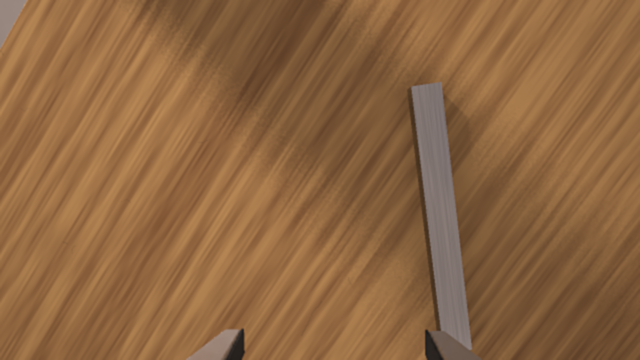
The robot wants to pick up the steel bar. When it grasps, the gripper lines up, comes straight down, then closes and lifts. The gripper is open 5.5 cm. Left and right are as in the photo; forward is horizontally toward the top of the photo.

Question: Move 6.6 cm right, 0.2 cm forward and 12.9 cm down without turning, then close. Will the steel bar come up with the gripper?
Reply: Yes

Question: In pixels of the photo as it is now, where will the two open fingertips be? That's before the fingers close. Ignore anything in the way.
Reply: (394, 236) and (483, 236)

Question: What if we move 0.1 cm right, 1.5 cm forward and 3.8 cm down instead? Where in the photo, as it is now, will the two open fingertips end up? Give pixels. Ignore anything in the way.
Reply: (267, 257) and (405, 257)

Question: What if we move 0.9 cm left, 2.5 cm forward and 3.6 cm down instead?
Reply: (239, 234) and (380, 234)

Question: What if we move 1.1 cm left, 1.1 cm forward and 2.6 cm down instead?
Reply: (228, 276) and (377, 276)

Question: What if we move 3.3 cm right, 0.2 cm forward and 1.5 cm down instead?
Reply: (351, 314) and (514, 315)

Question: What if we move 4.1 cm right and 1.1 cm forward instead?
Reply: (380, 309) and (566, 310)

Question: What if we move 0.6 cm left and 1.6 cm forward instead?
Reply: (224, 289) and (406, 290)
